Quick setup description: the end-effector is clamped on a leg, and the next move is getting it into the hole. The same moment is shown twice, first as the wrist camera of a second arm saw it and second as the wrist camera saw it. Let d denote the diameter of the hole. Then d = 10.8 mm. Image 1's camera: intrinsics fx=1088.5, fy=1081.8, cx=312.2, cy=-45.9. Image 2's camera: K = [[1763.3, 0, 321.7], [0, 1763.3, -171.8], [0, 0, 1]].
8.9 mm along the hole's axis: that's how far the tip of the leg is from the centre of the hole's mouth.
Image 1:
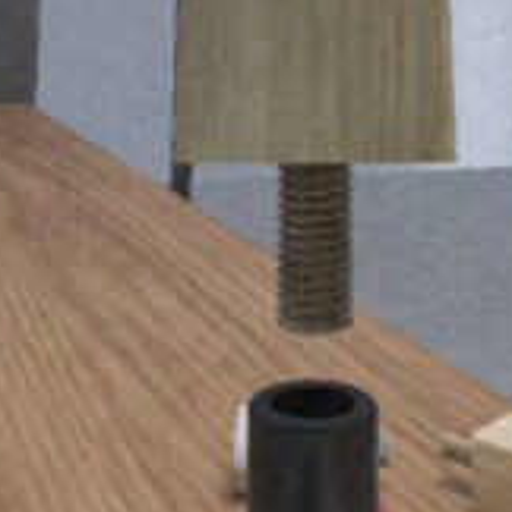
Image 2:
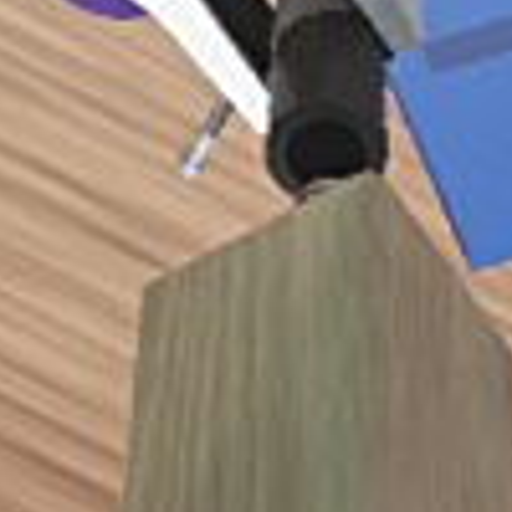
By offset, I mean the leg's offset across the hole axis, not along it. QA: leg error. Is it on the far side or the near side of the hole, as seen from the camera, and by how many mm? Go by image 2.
Far side, 1.9 mm
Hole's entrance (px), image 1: [312, 402]
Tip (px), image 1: [314, 323]
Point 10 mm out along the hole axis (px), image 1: [312, 320]
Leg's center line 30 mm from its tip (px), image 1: [314, 84]
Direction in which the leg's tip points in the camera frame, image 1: [0.00, 1.00, -0.02]
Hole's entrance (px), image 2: [325, 155]
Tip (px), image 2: [332, 209]
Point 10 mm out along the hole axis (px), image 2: [324, 201]
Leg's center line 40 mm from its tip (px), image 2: [328, 439]
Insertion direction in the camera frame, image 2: [0.02, -0.40, 0.92]
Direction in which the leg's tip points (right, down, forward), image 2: [0.02, -0.40, 0.92]
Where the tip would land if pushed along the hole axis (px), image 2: [332, 168]
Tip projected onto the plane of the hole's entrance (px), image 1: [314, 395]
